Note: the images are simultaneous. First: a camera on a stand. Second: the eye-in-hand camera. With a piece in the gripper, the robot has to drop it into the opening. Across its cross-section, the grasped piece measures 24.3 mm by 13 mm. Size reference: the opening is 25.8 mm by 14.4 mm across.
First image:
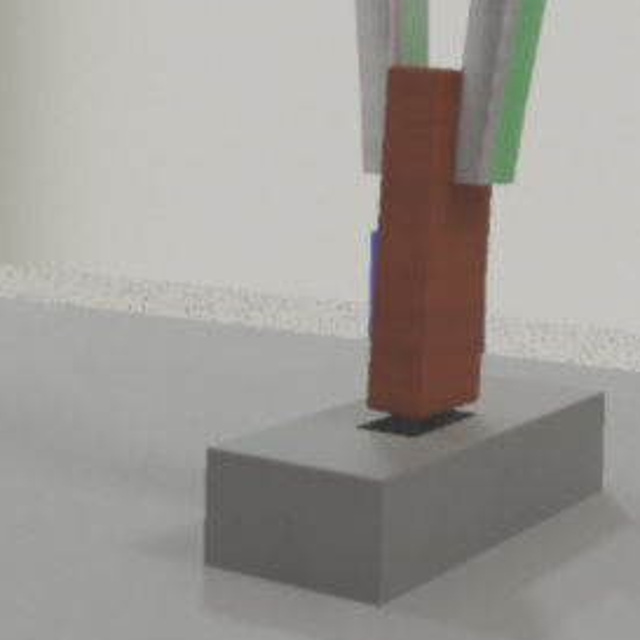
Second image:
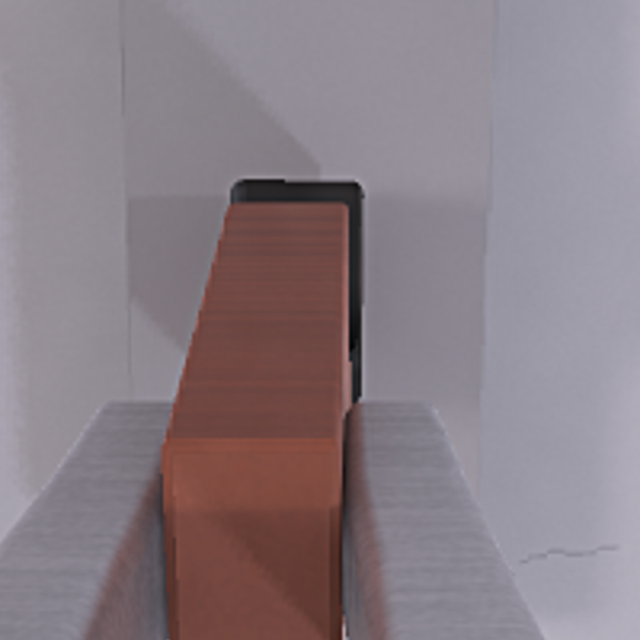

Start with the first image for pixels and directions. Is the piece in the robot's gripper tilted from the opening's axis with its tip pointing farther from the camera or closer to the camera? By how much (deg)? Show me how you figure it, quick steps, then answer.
If it were straight, the piece would be seen about 77° from end-on
It's seen about 79° from end-on
Its back end leans 79 - 77 = 2° farther from the camera, so its tip points closer to the camera
Final answer: closer, 2°
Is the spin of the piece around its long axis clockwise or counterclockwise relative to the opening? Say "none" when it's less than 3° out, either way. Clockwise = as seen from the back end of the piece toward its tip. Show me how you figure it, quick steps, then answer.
Across its tip, its midline runs from (399, 401) to (447, 410)
Matched to the opening, that would run from (400, 401) to (447, 410)
So it's rolled about 1° counterclockwise
Final answer: none
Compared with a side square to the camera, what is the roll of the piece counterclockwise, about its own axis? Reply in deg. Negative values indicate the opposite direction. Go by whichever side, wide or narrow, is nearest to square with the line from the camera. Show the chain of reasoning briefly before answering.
Across its tip, its midline runs from (399, 401) to (447, 410)
Square to the camera, that would run from (395, 404) to (451, 407)
So it's rolled about 30° clockwise
Final answer: -30
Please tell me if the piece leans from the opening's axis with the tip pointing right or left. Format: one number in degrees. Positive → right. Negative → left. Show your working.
Tip at (423, 406)
50 mm back along its center line: (439, 159)
If it were straight, that would be at (429, 159)
The difference has a component of 9.7 px right
At about 4.91 px/mm, that's 9.7 / 4.91 = 2.0 mm
Its back end leans asin(2.0 / 50) = 2° that way, so its tip points left
Final answer: -2
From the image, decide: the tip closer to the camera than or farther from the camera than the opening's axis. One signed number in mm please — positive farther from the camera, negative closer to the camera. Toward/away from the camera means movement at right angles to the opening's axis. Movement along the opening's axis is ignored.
+0.4
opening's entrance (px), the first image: (417, 420)
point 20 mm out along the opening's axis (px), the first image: (420, 321)
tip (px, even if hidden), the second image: (289, 310)
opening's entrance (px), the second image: (296, 295)
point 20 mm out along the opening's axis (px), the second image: (294, 348)
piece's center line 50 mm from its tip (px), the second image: (266, 495)
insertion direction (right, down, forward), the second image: [-0.02, -0.31, 0.95]
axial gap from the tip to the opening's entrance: 2.9 mm
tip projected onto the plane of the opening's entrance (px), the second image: (290, 303)
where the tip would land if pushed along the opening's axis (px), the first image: (423, 420)
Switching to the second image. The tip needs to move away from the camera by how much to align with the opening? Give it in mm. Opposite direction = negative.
-0.9
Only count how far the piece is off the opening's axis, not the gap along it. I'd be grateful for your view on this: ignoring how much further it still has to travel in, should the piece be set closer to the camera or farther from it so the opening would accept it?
closer
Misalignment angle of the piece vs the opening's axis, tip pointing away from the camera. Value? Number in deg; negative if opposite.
-2
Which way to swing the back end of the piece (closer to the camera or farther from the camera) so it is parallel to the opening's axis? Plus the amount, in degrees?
closer, 2°
